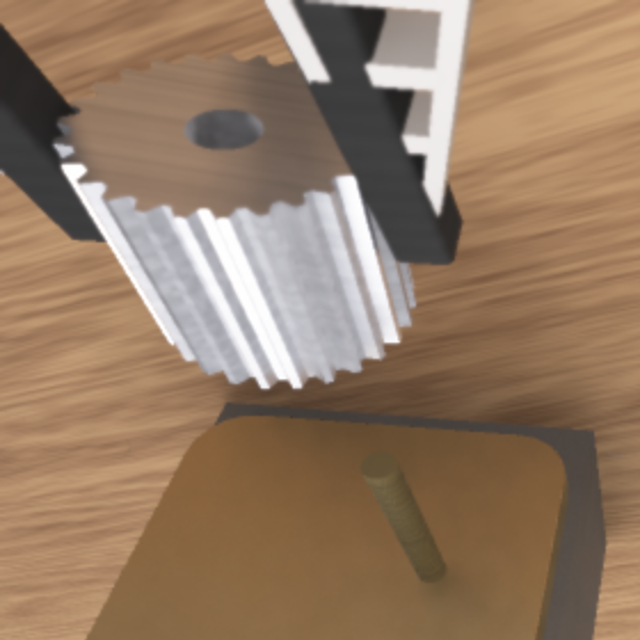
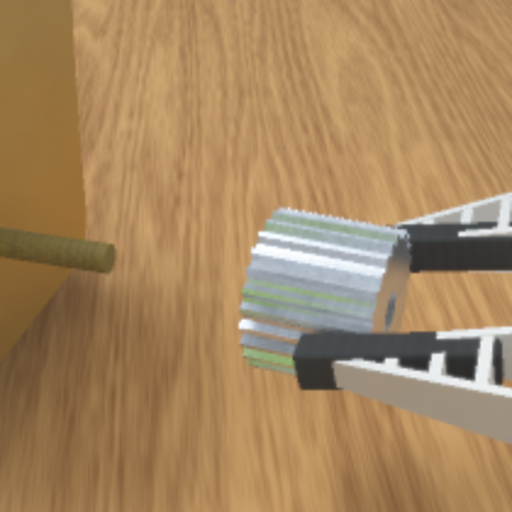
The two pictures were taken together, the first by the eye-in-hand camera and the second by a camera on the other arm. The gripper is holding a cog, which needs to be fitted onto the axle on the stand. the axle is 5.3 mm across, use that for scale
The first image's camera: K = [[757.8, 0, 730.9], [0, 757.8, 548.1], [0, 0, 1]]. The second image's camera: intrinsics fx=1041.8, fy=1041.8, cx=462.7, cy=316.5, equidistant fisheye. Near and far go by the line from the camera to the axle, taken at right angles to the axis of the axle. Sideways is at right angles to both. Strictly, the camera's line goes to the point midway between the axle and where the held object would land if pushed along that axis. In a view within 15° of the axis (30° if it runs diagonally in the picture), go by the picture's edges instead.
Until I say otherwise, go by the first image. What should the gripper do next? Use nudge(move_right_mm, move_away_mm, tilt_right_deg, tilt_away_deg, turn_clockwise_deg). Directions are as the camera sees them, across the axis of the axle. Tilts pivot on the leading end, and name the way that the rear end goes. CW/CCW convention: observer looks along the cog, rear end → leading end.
nudge(0.3, -2.6, -4, 3, 0)
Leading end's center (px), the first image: [294, 303]
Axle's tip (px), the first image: [379, 465]
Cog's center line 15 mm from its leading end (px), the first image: [248, 189]
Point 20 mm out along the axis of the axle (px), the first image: [330, 368]
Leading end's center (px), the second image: [269, 287]
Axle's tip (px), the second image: [109, 259]
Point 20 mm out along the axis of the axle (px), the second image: [217, 275]
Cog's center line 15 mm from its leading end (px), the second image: [353, 304]
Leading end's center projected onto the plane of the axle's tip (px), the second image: [114, 263]
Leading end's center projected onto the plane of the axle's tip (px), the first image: [371, 454]
